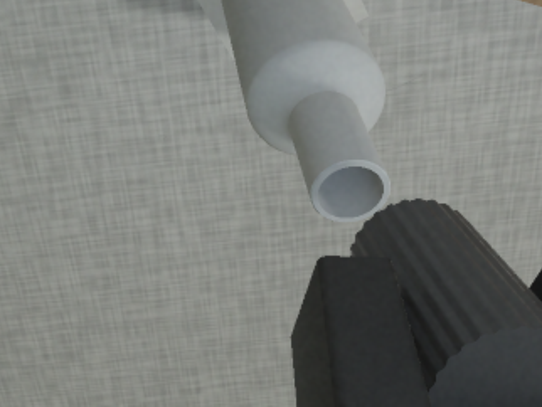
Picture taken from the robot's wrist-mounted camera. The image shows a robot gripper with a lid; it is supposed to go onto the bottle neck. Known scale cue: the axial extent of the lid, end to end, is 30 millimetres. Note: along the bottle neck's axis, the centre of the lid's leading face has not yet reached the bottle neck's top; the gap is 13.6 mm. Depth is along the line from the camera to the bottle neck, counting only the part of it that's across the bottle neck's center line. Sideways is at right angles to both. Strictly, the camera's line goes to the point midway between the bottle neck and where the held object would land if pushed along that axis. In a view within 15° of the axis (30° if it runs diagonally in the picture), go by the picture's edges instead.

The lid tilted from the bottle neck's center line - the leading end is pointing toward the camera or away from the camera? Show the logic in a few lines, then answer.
If it were straight, the lid would be seen about 48° from end-on
It's seen about 34° from end-on
Its tail end leans 48 - 34 = 14° toward the camera, so its leading end points away from the camera
Final answer: away
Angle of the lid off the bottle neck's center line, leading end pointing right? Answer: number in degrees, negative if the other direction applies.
-6
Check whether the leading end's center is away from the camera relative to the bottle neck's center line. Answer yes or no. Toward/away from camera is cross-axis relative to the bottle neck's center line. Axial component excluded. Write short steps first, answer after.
Leading end at (414, 260), bottle neck at (350, 192)
Gap along the axis ≈ 13.6 mm
Pushed straight on, it lands at (385, 194)
Its miss has a component of 13.1 px away from the camera
Scale that way ≈ 4.96 px/mm
Offset = 13.1 / 4.96 = 2.6 mm
Final answer: yes
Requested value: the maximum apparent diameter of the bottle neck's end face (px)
82 px
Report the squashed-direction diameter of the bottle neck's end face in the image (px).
61 px
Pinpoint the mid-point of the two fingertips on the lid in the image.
(445, 304)
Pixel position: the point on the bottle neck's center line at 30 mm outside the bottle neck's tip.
(413, 359)
